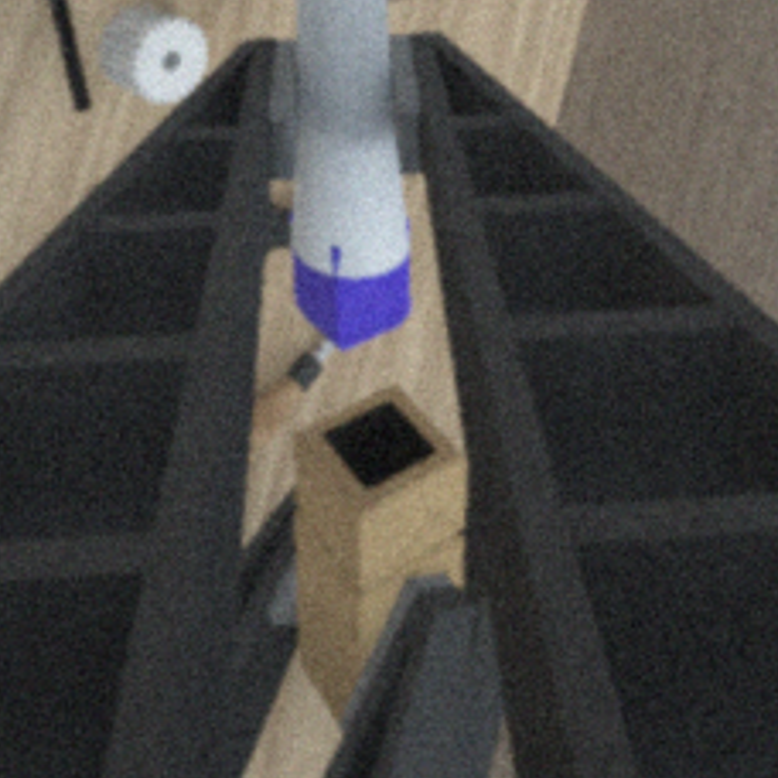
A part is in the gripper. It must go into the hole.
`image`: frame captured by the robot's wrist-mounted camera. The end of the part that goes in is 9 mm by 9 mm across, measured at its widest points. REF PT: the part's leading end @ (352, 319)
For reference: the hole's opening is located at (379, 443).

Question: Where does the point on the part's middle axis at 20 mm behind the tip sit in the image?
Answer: (346, 143)
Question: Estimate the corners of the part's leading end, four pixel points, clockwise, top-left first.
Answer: (302, 315), (362, 289), (403, 324), (341, 352)
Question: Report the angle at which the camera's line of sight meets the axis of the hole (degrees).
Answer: 45
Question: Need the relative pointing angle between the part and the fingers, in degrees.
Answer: 90
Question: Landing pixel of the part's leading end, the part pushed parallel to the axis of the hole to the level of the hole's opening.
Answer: (352, 457)
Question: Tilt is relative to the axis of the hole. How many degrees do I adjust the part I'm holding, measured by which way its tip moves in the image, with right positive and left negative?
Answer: -2°
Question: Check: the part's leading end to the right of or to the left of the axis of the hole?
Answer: left
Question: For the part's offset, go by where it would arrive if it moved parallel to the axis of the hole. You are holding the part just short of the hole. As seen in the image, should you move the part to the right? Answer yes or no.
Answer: Yes
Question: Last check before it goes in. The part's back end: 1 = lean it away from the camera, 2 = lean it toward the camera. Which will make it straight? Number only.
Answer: 2
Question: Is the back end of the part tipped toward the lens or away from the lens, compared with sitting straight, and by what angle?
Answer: Away from the lens, 4°
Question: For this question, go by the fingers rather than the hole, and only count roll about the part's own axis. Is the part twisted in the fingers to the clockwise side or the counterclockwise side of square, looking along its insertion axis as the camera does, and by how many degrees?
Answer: the counterclockwise side, 32 degrees
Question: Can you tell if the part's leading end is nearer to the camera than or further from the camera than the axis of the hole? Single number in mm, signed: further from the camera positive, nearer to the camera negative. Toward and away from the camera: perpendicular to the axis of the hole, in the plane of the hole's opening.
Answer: -2.0
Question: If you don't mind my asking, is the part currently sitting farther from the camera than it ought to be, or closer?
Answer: closer
